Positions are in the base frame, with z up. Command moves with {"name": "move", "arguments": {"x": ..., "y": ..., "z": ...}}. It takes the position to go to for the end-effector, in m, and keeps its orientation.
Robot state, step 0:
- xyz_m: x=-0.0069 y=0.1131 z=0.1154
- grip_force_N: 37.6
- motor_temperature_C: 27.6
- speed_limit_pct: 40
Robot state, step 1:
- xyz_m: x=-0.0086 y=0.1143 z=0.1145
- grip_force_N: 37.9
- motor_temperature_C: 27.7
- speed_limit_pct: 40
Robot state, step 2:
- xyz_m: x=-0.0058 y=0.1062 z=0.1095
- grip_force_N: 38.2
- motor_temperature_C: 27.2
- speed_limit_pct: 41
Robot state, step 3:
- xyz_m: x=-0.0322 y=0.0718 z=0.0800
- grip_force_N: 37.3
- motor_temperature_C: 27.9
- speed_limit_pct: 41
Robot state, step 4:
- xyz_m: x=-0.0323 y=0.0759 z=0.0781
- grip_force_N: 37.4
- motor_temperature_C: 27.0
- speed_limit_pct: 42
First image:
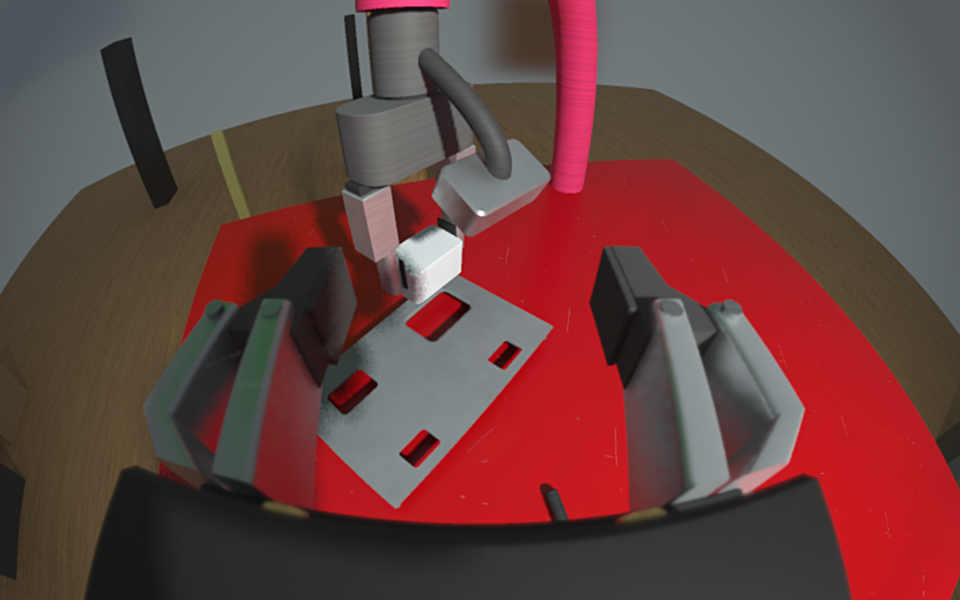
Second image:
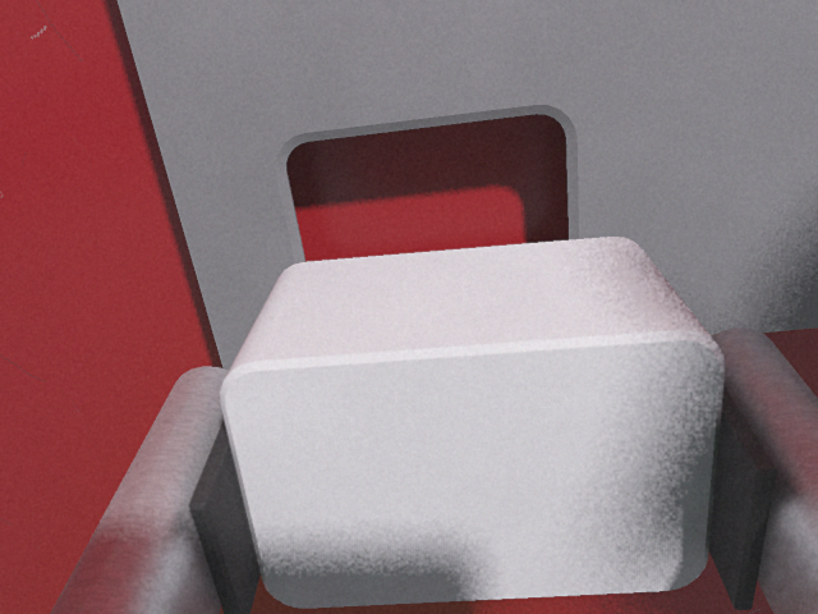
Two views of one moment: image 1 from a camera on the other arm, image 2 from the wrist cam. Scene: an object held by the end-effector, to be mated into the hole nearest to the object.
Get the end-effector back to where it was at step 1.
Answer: {"name": "move", "arguments": {"x": -0.0086, "y": 0.1143, "z": 0.1145}}
